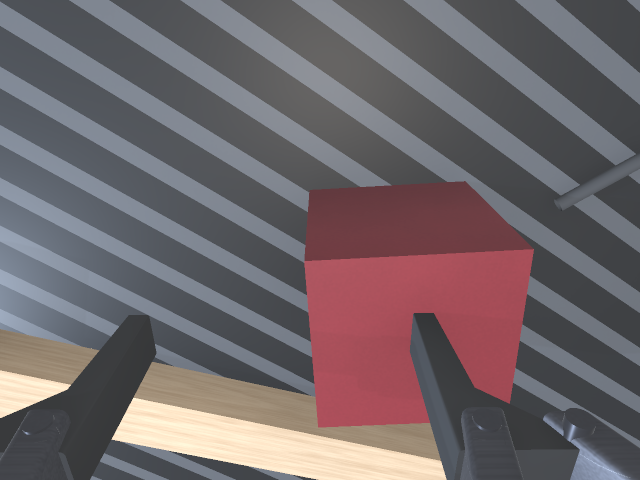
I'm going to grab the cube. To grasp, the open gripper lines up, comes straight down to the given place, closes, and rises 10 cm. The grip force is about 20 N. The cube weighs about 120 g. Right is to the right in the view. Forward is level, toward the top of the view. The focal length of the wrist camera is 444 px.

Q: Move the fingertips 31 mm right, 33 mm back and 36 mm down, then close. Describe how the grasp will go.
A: It's held firmly, and lifts cleanly.

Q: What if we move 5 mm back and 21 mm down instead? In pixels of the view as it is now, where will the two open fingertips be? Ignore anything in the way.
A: (180, 306) and (396, 304)

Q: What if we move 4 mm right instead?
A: (170, 334) and (429, 333)
